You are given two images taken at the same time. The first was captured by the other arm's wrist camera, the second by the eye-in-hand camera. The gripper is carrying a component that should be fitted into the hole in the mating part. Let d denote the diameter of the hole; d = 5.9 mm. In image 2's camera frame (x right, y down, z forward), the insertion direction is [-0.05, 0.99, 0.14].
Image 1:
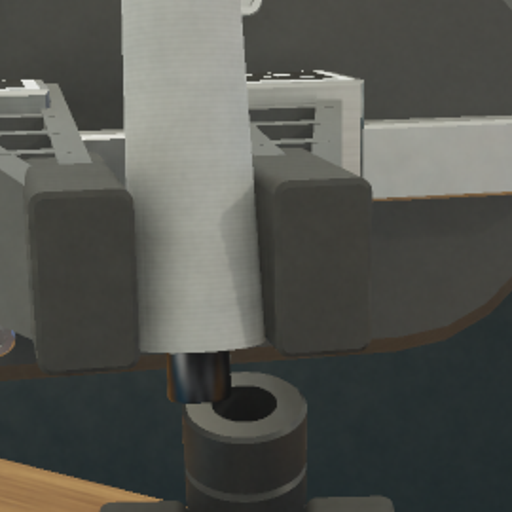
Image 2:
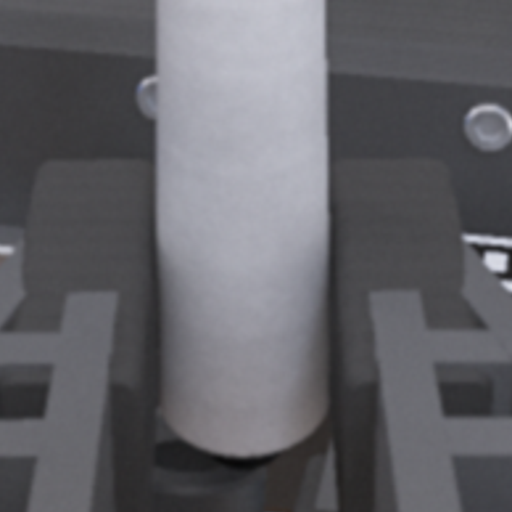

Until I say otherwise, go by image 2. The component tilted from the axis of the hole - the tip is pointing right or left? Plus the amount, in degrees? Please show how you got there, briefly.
Tip at [244, 441]
30 mm back along its center line: [241, 92]
If it were straight, that would be at [266, 19]
The difference has a component of 23.2 px left
At about 15.42 px/mm, that's 23.2 / 15.42 = 1.5 mm
Its back end leans asin(1.5 / 30) = 3° that way, so its tip points right
Answer: right, 3 degrees
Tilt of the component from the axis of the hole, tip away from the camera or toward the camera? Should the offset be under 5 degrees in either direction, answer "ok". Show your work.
If it were straight, the component would be seen about 68° from end-on
It's seen about 44° from end-on
Its back end leans 68 - 44 = 24° toward the camera, so its tip points away from the camera
Answer: away
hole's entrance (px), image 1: [244, 403]
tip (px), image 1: [200, 398]
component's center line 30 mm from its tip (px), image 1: [183, 53]
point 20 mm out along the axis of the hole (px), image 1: [240, 200]
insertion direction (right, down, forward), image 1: [0.01, 0.85, 0.52]
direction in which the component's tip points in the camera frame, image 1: [0.04, 0.99, 0.13]
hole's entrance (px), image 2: [186, 455]
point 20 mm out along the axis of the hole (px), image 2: [200, 177]
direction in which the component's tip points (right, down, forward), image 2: [0.01, 0.85, 0.53]
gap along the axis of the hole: 1.2 mm
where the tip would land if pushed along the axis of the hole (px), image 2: [243, 458]
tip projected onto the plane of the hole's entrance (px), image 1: [200, 409]
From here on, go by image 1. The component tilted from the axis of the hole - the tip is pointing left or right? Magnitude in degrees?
right, 1 degree
